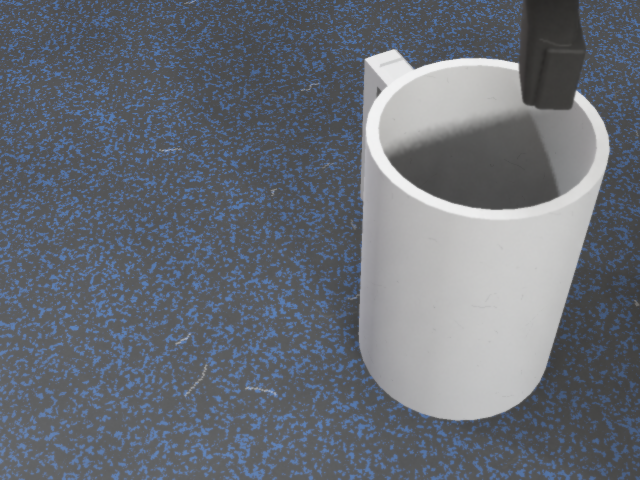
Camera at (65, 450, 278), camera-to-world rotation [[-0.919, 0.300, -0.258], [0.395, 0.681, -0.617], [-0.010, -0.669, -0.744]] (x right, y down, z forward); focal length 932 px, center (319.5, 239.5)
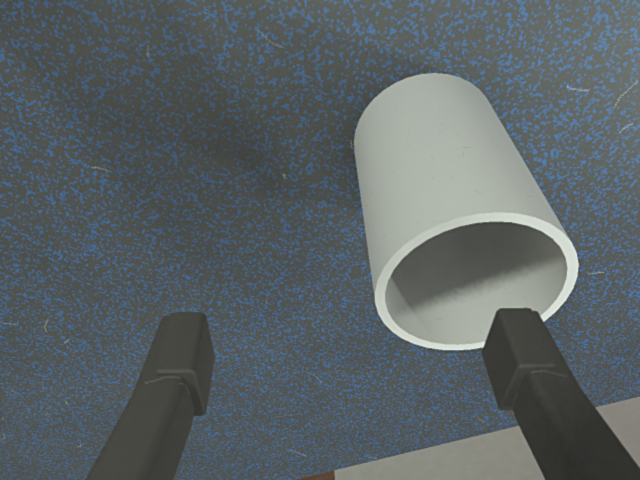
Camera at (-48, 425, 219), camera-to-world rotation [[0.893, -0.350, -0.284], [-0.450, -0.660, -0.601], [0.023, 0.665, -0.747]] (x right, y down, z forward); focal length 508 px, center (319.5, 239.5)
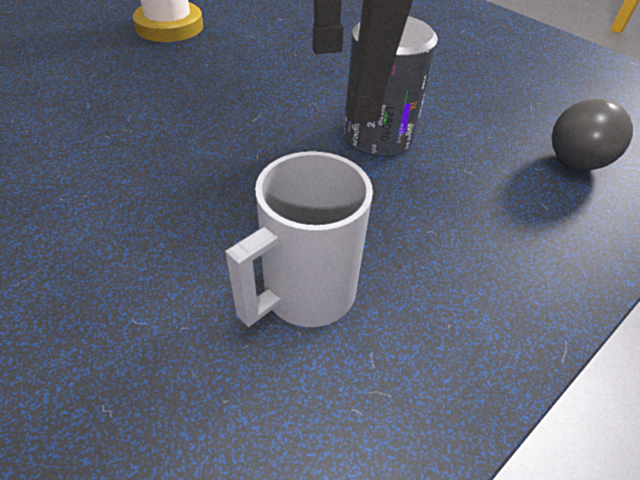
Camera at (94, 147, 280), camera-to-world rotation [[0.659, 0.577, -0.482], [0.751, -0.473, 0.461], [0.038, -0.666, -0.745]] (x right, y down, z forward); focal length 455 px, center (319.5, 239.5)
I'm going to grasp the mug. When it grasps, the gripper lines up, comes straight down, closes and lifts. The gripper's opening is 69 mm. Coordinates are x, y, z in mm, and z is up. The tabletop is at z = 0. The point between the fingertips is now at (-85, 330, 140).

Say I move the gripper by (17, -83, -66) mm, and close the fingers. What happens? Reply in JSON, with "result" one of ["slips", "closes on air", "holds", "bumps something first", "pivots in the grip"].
{"result": "holds"}

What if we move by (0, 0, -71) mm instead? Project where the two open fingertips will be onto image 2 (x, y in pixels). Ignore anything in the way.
(238, 172) and (433, 171)

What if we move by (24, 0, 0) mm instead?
(295, 305) and (586, 301)

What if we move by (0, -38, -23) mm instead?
(287, 340) and (497, 337)

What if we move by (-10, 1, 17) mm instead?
(161, 406) and (464, 400)

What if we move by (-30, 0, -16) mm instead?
(131, 322) and (370, 318)

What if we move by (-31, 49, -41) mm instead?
(29, 147) and (287, 146)

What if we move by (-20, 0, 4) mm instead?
(142, 370) and (413, 366)
